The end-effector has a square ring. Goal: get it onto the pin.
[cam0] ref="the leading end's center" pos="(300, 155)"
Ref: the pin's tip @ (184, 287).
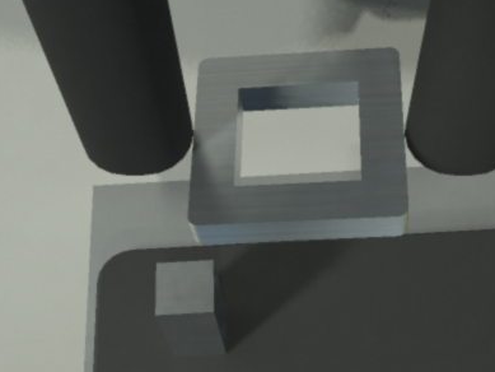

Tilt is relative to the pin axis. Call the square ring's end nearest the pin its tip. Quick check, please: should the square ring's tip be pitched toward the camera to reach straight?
No
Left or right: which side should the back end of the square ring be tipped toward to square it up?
Right
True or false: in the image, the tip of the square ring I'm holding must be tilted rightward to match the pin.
False
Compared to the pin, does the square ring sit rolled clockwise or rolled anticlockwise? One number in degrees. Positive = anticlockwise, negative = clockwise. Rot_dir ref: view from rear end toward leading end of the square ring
-3
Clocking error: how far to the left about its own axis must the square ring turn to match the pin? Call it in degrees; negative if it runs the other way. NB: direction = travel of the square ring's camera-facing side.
-3
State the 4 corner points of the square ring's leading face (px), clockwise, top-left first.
(204, 82), (398, 71), (408, 236), (194, 246)
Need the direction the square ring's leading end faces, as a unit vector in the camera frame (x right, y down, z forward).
[0.08, 0.43, 0.90]
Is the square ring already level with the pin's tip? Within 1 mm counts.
no
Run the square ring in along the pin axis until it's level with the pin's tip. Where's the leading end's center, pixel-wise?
(306, 269)
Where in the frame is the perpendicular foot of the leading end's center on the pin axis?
(146, 177)
